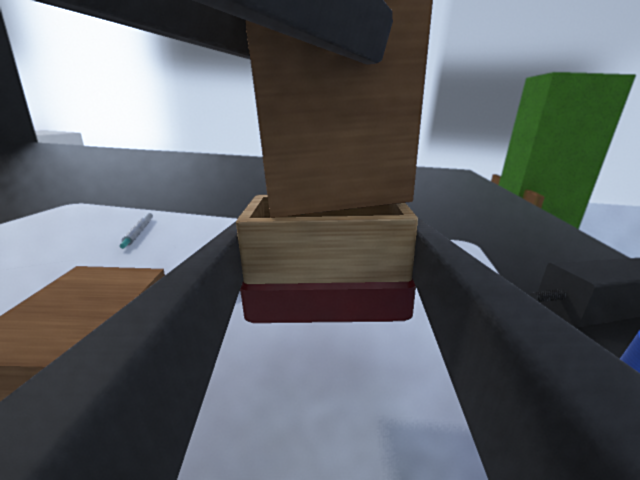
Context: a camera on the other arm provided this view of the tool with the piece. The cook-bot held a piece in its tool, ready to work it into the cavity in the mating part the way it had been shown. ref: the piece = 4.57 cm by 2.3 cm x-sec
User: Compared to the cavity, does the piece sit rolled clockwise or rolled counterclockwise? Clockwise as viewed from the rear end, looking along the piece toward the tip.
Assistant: Counterclockwise

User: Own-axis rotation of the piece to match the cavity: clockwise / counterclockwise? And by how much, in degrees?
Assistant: 11° clockwise

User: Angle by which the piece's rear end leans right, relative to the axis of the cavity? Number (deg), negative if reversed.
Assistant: -1

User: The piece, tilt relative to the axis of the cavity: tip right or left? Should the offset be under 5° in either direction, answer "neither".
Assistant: neither

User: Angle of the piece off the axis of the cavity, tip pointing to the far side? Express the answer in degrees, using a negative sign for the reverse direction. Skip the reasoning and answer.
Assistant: 5

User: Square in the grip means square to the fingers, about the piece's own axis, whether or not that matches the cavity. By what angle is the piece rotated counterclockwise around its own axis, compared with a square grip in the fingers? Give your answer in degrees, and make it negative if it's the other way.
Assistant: -23

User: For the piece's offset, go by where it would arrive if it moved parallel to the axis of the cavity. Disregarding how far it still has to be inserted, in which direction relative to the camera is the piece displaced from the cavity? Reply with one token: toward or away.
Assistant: away

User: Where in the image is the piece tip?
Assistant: (335, 197)

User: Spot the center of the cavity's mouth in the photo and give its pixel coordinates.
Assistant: (326, 205)

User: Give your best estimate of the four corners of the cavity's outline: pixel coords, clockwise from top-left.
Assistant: (263, 197), (389, 194), (404, 215), (249, 218)

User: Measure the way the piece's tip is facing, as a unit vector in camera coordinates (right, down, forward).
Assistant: [0.04, 0.88, 0.47]

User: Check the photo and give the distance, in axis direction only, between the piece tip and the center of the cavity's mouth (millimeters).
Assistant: 1.9

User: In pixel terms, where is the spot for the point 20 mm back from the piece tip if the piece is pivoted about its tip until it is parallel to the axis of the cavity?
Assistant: (335, 136)

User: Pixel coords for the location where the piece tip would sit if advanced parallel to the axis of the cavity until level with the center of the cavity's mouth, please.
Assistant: (335, 203)

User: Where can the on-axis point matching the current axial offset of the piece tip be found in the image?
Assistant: (325, 199)

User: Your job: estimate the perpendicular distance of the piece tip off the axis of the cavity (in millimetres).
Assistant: 4.0
